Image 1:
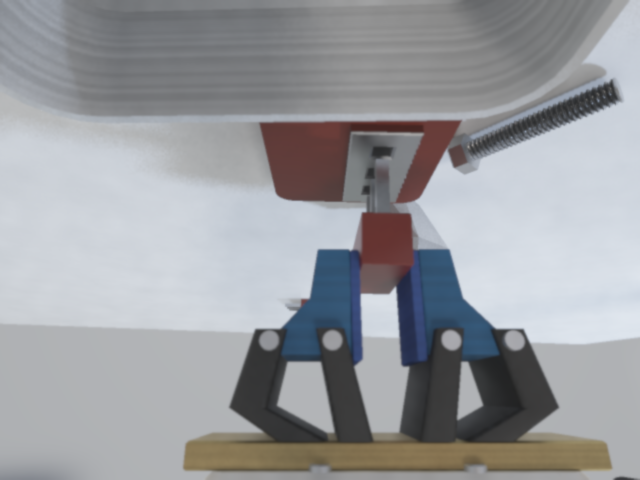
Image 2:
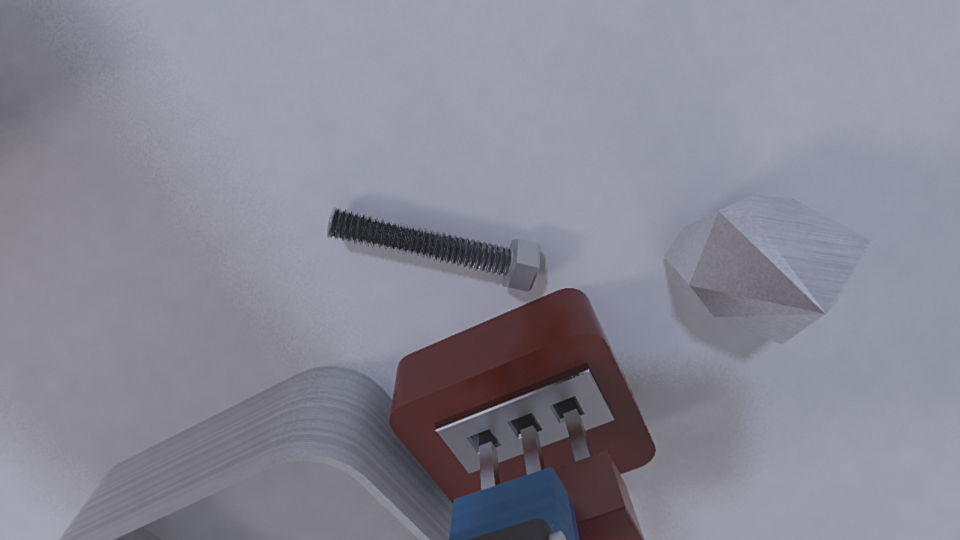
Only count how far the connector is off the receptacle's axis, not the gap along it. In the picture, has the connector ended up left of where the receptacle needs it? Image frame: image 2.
No
